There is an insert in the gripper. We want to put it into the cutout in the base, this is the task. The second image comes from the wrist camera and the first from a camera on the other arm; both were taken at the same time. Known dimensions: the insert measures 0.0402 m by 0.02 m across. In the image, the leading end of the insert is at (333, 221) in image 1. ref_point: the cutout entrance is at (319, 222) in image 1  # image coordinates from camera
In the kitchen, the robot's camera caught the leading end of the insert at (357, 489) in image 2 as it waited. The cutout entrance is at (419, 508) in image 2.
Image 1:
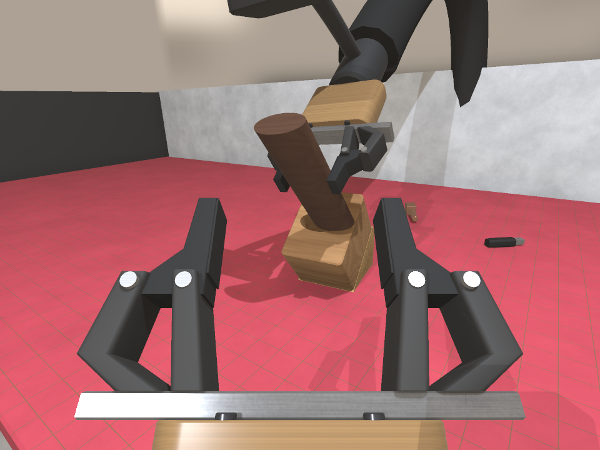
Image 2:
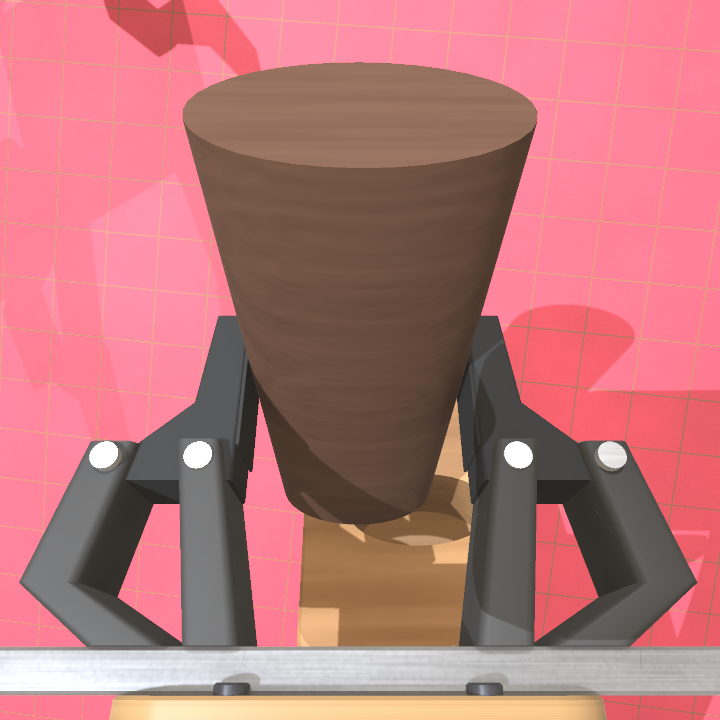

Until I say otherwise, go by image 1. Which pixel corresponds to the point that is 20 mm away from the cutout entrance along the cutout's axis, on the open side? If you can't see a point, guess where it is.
(314, 210)
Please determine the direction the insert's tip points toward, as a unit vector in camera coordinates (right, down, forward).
[0.38, 0.54, 0.75]
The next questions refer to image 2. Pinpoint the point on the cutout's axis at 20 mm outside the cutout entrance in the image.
(419, 483)
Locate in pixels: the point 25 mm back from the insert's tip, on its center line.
(357, 451)
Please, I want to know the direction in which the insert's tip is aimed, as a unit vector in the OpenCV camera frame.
[0.00, 0.55, 0.83]
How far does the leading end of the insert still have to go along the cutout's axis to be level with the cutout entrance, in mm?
9.3 mm
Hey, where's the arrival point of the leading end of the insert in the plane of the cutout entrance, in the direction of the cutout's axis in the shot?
(359, 500)
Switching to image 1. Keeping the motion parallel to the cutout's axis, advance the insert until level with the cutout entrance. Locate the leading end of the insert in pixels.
(335, 227)
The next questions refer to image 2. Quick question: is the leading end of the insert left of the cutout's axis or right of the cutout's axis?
Left
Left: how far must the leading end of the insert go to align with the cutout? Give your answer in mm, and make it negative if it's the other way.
-17.0
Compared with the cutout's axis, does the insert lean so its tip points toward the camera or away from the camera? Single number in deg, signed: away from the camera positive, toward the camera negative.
0
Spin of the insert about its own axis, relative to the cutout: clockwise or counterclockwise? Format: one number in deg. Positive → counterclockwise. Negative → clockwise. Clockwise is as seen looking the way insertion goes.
0
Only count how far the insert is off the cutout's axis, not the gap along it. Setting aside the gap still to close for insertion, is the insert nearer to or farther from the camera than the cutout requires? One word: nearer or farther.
farther
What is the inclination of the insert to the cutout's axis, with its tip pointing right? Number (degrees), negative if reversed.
-5
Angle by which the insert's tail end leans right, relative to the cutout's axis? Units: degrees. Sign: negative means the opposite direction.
5
